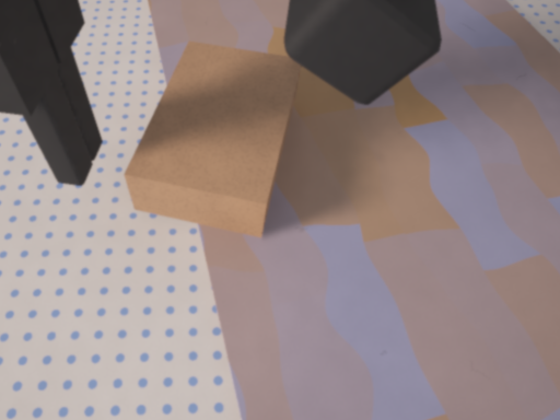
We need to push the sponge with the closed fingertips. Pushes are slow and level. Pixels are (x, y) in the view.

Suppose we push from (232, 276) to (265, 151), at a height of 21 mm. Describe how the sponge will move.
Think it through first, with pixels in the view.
In the view, it goes mostly up.
The center of mass is at (221, 131). Projected to the push's height, it's at (222, 118).
The push's line passes right of the center of mass.
Pushing up, right of the center of mass, turns it counterclockwise.
Answer: It slides, and turns counterclockwise by about 20° (seen from above).
